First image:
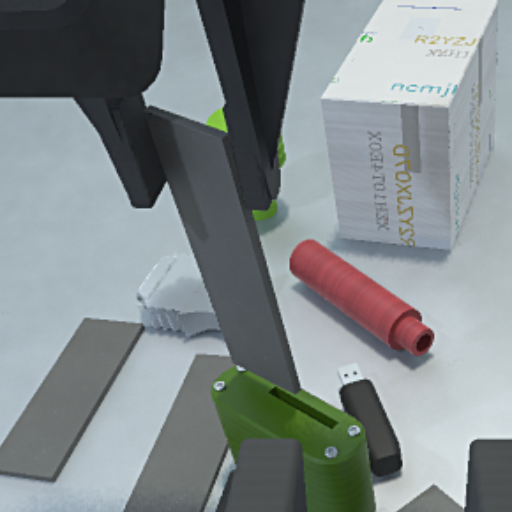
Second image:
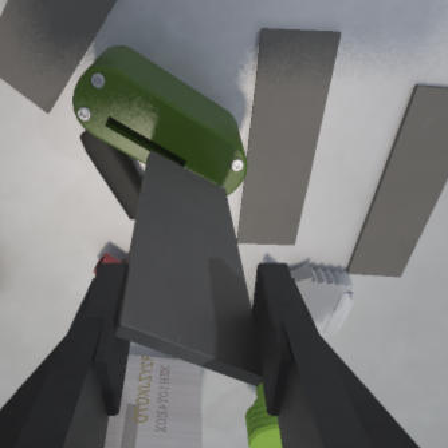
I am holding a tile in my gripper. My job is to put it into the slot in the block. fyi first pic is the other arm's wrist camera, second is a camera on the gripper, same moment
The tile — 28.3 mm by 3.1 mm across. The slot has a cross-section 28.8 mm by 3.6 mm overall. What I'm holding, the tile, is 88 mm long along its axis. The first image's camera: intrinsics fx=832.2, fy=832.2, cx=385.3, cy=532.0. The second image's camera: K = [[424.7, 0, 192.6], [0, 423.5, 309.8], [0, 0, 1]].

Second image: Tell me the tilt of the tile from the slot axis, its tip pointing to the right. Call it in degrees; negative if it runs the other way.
-1
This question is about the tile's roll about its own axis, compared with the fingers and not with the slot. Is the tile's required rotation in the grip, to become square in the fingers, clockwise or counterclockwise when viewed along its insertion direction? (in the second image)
Counterclockwise
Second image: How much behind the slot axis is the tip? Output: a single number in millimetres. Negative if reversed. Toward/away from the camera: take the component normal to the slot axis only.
5.9
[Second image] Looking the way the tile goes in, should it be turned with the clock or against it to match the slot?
With it
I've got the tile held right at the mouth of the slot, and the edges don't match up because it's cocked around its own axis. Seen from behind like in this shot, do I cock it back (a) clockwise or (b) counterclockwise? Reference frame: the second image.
a
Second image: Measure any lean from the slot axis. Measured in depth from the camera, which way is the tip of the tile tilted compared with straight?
Away from the camera
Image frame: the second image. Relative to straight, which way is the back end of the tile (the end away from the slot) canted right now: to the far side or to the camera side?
Camera side
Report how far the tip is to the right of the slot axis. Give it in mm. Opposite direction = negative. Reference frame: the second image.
14.5
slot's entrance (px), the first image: [302, 407]
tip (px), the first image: [266, 376]
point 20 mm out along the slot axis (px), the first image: [292, 361]
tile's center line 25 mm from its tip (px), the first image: [248, 318]
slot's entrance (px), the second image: [146, 144]
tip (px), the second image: [187, 174]
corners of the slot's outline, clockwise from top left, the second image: [108, 115], [187, 161], [181, 170], [104, 125]
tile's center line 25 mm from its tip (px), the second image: [188, 205]
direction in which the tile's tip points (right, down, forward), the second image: [-0.02, -0.61, 0.79]
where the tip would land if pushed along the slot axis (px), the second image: [187, 168]
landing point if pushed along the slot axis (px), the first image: [269, 387]
